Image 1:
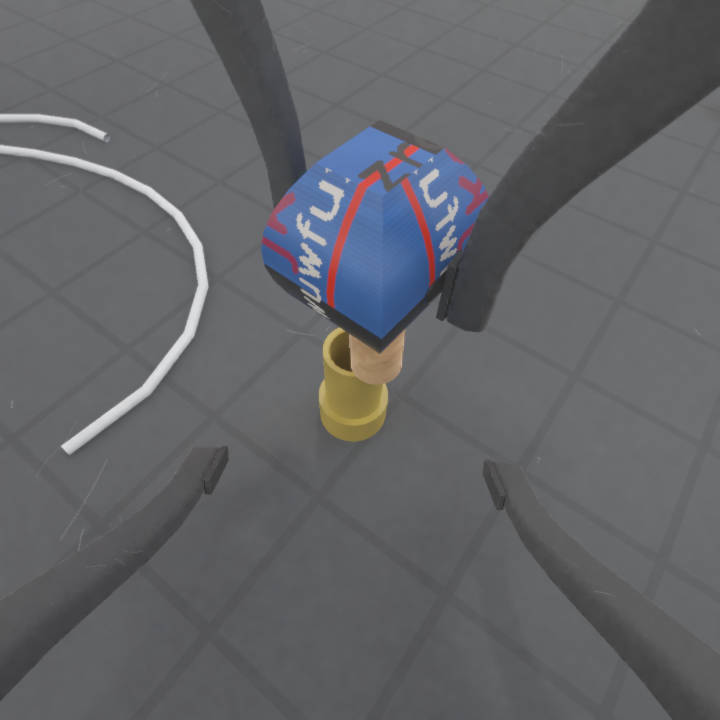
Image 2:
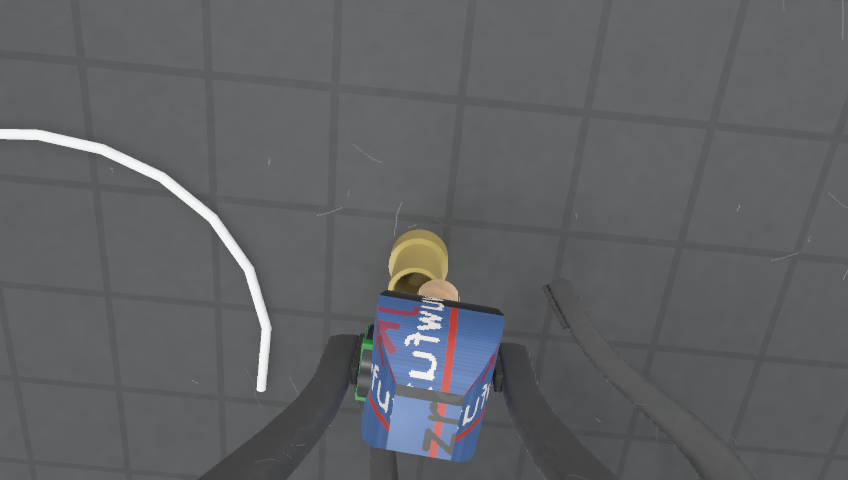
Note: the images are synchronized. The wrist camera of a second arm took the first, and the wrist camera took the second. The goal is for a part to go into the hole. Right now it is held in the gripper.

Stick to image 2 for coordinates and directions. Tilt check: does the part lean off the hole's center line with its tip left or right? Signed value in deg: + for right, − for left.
2
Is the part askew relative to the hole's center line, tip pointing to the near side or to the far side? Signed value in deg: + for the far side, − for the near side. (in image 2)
-1
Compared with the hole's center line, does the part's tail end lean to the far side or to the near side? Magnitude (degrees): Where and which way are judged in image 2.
1 degree to the far side
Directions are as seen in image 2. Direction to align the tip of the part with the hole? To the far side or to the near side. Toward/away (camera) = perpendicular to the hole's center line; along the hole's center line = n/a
Near side
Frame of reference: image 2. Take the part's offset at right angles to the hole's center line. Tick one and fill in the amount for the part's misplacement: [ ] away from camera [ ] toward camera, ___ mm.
Away from camera, 0.8 mm
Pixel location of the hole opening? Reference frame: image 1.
[355, 349]
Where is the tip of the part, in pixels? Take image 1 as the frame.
[376, 364]
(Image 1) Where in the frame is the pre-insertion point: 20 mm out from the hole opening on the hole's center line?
[356, 298]
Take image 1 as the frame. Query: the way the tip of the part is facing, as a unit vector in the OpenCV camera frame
[0.02, 0.57, 0.82]
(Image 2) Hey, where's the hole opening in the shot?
[415, 293]
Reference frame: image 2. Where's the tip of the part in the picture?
[438, 298]
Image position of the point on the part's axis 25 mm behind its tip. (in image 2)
[433, 339]
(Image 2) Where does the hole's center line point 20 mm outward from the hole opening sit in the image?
[411, 323]
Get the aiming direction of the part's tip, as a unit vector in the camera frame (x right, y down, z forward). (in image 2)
[0.06, -0.33, 0.94]
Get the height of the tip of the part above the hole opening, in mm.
0.4
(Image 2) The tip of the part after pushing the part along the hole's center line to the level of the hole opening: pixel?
[438, 297]
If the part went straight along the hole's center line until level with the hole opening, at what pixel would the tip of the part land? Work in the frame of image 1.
[376, 365]
